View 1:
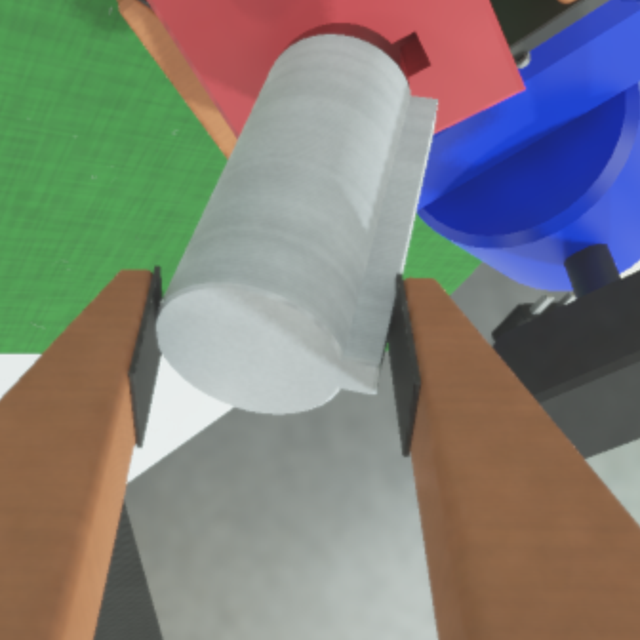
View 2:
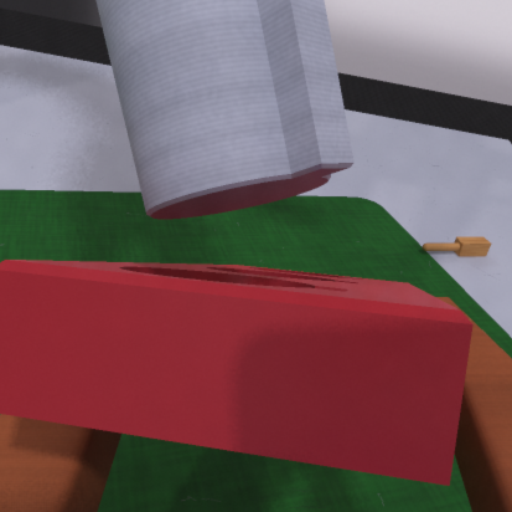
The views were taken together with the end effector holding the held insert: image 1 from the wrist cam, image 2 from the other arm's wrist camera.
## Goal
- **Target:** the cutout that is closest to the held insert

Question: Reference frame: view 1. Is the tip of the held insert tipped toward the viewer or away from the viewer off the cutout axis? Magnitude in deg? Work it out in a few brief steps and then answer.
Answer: Tip at x=338, y=100
50 mm back along its center line: x=269, y=293
If it were straight, that would be at x=352, y=246
The difference has a component of 46.9 px away from the viewer
At about 5.85 px/mm, that's 46.9 / 5.85 = 8.0 mm
Its tail end leans asin(8.0 / 50) = 9° that way, so its tip points toward the viewer
Answer: Toward, 9°
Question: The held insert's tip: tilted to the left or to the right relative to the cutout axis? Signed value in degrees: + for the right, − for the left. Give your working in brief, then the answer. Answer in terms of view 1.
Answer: Tip at x=338, y=100
50 mm back along its center line: x=269, y=293
If it were straight, that would be at x=352, y=246
The difference has a component of 89.7 px to the left
At about 7.06 px/mm, that's 89.7 / 7.06 = 12.7 mm
Its tail end leans asin(12.7 / 50) = 15° that way, so its tip points to the right
Answer: 15
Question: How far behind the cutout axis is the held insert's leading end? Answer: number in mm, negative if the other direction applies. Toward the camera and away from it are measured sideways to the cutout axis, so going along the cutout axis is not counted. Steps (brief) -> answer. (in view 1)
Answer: View 1: tip at x=338, y=100, cutout at x=338, y=93
View 2: tip at x=240, y=199, cutout at x=220, y=276
Let g be the gap along the axis, d the offset away from view 1's camera, and s the offset to the right in view 1
s ≈ -0.1 mm
In view 1 it looks 1.3 mm out along the axis: 0.38 g + 0.92 d = 1.3
In view 2 it looks 11.5 mm out along the axis: 1.0 g - 0.03 d - 0.03 s = 11.5
Solving: g = 11.4 mm, d = -3.3 mm
Answer: -3.3
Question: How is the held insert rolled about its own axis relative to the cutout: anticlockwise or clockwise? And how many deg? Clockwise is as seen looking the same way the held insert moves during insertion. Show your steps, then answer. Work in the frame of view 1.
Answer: Across its tip, its midline runs from x=258, y=89 to x=421, y=112
Matched to the cutout, that would run from x=270, y=125 to x=414, y=72
So it's rolled about 31° clockwise
Answer: Clockwise, 31°
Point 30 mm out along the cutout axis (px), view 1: x=345, y=162
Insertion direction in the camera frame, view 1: [0.02, -0.59, 0.80]
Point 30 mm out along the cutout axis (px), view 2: x=239, y=58
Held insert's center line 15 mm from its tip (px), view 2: x=218, y=94
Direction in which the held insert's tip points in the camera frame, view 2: [0.20, 0.97, 0.13]
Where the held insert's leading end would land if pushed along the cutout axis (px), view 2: x=233, y=277
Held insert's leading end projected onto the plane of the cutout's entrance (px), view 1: x=336, y=77
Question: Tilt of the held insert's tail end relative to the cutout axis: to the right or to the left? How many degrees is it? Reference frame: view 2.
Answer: Left, 17°
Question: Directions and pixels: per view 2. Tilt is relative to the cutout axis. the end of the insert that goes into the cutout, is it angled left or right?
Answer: right
